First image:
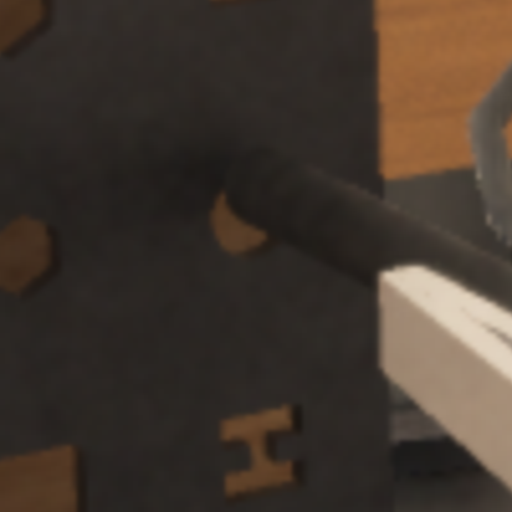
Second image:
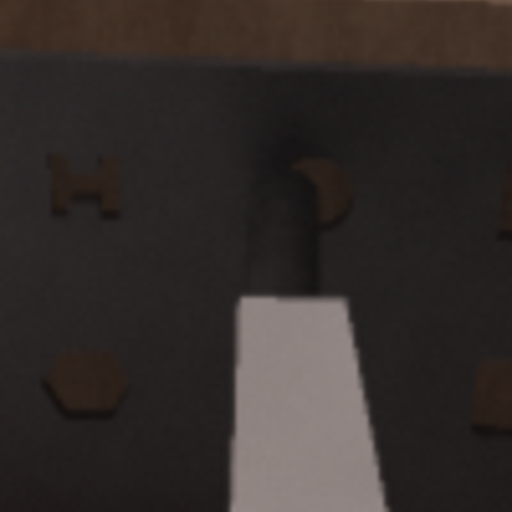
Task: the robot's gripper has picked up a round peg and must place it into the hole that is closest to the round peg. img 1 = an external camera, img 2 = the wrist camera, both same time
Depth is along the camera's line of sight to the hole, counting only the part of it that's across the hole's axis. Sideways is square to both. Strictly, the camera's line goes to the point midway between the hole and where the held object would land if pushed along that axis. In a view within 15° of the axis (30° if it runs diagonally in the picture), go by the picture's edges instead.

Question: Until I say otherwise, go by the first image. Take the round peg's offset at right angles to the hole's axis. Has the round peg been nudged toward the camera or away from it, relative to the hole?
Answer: Toward it

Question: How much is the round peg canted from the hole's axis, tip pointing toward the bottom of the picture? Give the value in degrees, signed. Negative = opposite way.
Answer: 1

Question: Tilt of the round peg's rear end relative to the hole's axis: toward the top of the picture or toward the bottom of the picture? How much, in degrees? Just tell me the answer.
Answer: 1° up

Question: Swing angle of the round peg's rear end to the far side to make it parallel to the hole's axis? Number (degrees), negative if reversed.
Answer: 1
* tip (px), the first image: [259, 185]
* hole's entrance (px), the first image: [253, 214]
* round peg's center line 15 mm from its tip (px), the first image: [342, 227]
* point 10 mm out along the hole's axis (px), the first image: [307, 244]
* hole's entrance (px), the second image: [314, 196]
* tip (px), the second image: [283, 200]
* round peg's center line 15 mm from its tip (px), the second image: [282, 270]
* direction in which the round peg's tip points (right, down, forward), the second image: [0.00, -0.54, 0.84]
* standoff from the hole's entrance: 1.4 mm
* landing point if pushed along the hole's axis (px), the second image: [283, 194]
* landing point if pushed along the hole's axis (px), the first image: [252, 181]
